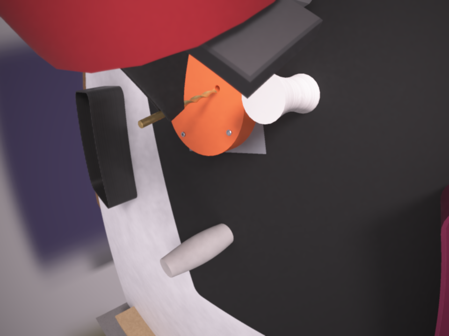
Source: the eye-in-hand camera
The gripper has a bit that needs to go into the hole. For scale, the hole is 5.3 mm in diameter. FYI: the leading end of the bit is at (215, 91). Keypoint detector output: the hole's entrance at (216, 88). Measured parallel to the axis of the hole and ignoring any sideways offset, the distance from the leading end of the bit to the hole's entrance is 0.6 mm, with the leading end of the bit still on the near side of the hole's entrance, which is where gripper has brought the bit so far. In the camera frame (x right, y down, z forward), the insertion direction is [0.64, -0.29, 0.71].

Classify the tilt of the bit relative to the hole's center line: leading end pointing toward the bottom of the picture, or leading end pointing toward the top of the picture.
Up
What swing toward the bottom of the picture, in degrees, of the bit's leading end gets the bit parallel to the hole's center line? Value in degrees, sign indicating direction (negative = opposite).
11
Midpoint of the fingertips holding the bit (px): (172, 111)
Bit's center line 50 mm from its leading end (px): (168, 111)
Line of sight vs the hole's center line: 42 degrees
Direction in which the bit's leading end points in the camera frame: [0.58, -0.48, 0.66]
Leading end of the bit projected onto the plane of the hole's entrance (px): (215, 91)
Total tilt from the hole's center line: 12 degrees
